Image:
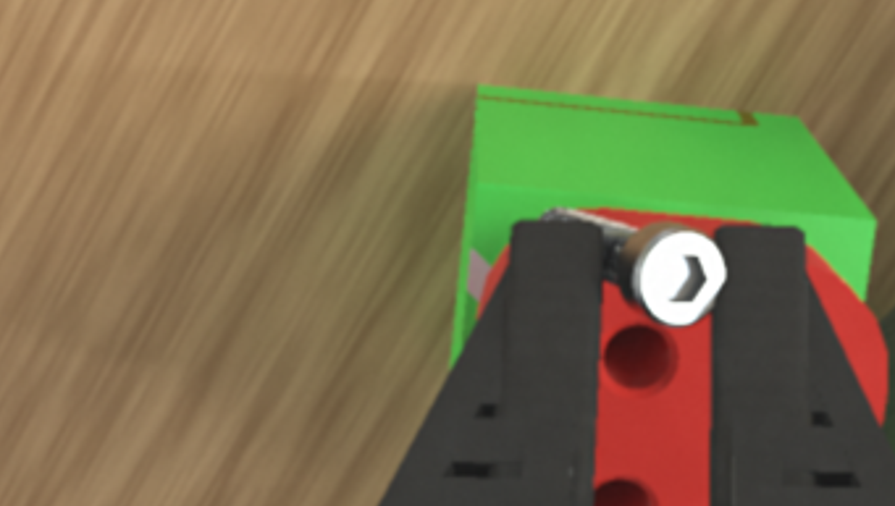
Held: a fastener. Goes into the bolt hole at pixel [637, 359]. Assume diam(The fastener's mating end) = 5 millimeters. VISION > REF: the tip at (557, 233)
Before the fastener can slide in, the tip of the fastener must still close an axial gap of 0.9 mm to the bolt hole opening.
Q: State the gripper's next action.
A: Tilt the fastener's rear end 19 deg left, pivoting on its tip. Move the fastener 3.4 mm right and 14.1 mm farther from the camera. Then slide it straight in.
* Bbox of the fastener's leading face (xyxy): [532, 206, 581, 259]
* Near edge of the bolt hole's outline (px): (627, 328)
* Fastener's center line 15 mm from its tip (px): (625, 257)
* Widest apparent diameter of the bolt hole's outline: 69 px
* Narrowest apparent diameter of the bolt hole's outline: 65 px
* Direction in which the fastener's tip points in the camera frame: [-0.42, -0.12, 0.90]
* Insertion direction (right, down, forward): [-0.11, -0.20, 0.97]
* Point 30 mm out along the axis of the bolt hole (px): (681, 479)
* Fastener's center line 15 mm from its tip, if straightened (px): (568, 273)
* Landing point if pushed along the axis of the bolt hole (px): (556, 230)
